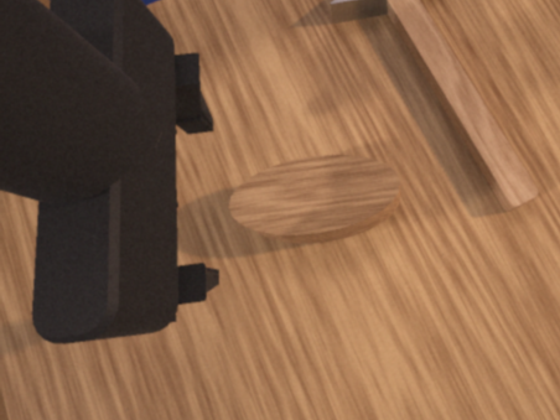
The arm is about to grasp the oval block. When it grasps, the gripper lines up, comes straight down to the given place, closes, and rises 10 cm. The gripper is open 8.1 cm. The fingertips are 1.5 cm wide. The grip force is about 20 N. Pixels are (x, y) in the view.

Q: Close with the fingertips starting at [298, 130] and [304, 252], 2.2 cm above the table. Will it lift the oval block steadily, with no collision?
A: Yes.
